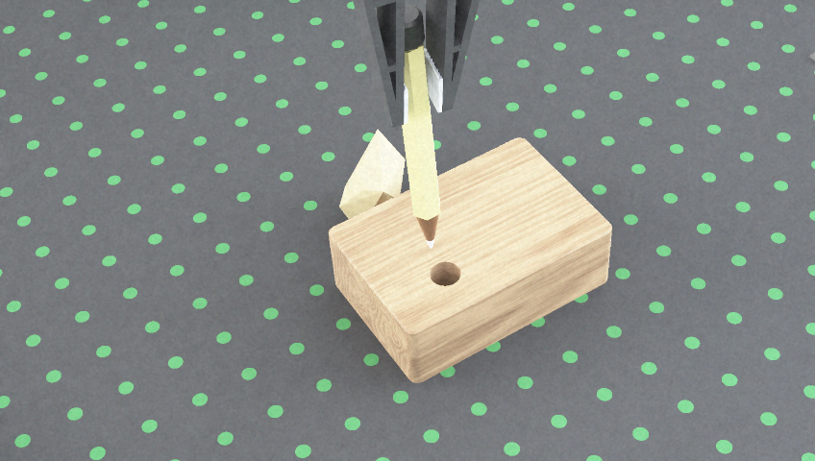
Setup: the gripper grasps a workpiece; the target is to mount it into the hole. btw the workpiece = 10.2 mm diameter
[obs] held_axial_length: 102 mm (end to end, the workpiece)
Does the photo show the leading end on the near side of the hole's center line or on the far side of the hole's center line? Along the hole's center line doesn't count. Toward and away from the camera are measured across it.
far side

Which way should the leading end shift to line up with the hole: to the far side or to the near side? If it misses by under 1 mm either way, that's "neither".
near side

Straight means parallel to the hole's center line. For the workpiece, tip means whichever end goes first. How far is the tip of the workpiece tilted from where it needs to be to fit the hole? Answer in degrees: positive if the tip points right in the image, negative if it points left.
+2°

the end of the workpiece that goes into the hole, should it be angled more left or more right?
left

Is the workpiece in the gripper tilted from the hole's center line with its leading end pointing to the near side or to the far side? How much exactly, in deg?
far side, 1°

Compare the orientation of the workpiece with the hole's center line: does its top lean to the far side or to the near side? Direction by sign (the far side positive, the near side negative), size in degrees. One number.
-1
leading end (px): [431, 247]
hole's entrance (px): [445, 273]
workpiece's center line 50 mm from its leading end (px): [419, 142]
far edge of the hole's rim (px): [444, 261]
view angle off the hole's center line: 40°
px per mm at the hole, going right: 2.9
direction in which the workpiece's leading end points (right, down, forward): [0.09, 0.66, 0.75]
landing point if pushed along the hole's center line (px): [432, 261]
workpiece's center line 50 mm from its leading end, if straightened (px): [424, 141]
